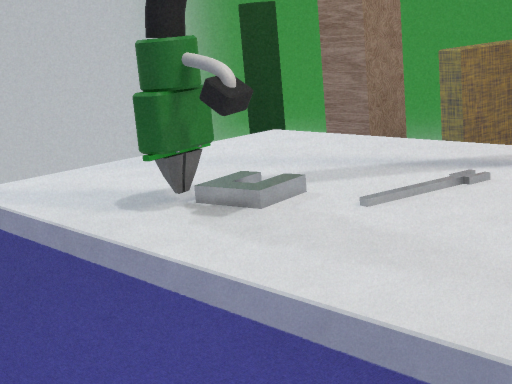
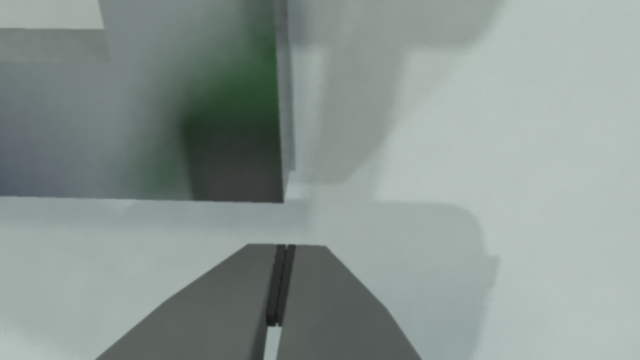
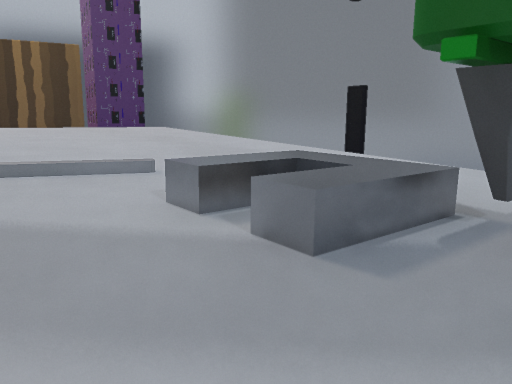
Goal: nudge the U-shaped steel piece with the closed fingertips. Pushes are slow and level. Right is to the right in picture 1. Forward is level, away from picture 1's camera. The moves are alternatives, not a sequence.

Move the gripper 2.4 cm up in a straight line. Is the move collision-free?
Yes

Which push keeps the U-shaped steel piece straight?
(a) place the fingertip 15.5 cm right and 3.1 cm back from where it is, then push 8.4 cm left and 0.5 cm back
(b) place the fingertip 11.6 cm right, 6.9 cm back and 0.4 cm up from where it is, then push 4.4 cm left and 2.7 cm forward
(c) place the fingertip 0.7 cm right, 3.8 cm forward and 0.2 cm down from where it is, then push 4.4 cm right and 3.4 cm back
(c)

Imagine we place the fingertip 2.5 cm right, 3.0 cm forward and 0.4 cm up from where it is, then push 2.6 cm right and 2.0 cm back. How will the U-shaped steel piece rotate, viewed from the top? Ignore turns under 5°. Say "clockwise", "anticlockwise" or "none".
none

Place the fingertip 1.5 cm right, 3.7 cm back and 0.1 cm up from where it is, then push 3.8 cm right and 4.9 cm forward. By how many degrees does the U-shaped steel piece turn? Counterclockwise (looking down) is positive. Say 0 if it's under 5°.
-40

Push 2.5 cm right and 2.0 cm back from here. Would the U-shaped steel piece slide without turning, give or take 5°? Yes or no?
No

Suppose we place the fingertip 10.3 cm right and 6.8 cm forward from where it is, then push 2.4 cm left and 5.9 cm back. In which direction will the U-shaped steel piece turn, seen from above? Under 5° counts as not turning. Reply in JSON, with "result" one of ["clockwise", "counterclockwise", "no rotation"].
{"result": "no rotation"}

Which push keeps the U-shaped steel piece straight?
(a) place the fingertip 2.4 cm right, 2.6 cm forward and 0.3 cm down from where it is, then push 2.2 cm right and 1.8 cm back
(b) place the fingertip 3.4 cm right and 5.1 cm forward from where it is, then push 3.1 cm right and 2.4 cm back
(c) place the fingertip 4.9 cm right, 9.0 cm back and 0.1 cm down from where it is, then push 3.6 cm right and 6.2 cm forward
(a)

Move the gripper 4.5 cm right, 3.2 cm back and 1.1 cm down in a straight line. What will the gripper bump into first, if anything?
The U-shaped steel piece

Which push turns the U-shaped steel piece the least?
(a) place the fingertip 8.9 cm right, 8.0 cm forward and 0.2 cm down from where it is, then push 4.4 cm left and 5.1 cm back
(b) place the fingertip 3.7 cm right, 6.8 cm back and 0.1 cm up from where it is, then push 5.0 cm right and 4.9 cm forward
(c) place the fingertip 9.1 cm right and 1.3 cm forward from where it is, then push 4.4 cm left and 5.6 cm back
(c)

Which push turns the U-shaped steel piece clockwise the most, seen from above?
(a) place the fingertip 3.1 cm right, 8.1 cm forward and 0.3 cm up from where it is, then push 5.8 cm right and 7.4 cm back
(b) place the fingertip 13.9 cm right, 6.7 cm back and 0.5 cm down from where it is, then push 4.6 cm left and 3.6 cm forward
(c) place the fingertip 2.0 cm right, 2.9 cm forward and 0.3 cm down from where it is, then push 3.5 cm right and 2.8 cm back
(a)
